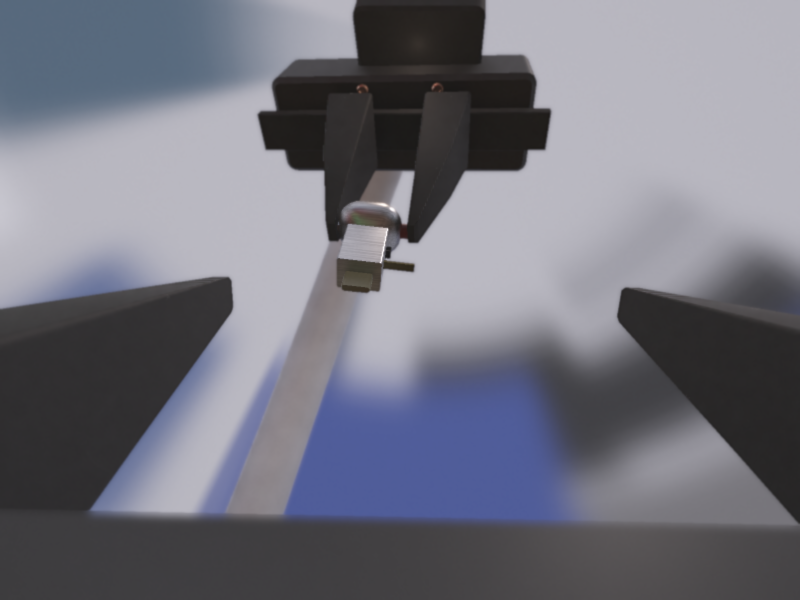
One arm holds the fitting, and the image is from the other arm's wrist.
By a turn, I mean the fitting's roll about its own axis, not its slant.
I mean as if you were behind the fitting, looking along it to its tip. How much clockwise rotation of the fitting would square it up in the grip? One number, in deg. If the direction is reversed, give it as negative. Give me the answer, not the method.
7
